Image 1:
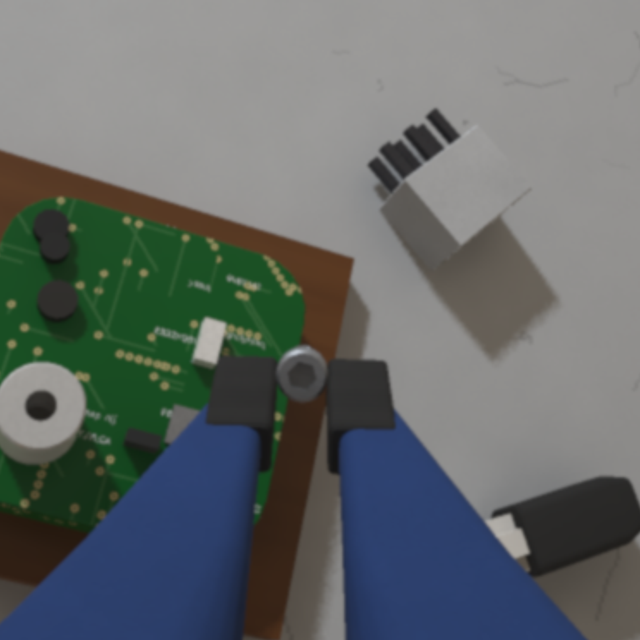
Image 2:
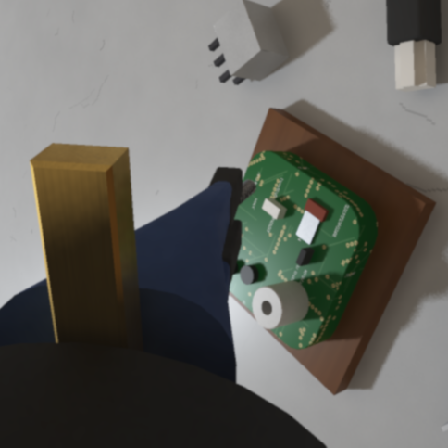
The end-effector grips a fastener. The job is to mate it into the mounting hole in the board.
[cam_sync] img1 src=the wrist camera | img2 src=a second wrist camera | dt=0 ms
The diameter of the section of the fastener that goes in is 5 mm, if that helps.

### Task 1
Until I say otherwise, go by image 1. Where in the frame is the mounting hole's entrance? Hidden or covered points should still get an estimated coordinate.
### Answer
[41, 405]
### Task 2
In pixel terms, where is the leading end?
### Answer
[302, 359]
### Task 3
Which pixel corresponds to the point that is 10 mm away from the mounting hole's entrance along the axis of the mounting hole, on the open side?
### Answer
[44, 391]
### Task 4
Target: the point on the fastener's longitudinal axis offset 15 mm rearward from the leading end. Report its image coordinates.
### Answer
[302, 369]
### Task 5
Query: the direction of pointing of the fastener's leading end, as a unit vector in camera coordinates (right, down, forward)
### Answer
[-0.01, 0.03, 1.00]
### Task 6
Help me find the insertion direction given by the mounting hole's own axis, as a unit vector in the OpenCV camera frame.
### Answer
[-0.29, 0.38, 0.88]
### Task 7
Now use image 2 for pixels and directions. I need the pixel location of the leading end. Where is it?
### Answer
[249, 186]
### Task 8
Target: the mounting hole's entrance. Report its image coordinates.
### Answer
[266, 307]
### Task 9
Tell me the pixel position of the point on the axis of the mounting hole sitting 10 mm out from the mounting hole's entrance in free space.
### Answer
[245, 313]
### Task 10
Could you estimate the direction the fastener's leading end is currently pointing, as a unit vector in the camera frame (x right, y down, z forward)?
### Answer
[0.34, -0.34, 0.88]
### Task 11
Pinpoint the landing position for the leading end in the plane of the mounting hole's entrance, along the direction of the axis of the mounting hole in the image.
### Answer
[275, 185]
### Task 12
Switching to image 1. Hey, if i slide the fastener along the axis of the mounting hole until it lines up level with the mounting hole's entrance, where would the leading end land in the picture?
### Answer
[284, 376]
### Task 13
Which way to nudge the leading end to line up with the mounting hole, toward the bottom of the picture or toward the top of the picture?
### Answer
down
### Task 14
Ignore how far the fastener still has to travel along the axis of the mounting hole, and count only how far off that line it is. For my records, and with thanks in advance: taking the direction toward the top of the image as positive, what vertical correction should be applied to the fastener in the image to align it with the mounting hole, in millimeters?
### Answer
-8.0 mm
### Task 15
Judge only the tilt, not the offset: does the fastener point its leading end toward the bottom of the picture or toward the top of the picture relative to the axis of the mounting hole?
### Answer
up
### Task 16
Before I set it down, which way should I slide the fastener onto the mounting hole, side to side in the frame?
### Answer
Left
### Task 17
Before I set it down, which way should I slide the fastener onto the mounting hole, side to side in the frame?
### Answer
Left
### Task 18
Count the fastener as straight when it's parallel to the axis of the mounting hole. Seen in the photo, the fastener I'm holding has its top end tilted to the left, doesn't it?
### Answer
Yes
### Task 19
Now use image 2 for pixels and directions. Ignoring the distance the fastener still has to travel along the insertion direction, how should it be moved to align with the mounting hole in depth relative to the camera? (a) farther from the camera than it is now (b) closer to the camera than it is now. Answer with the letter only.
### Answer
a
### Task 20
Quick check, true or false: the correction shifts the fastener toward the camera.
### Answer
False
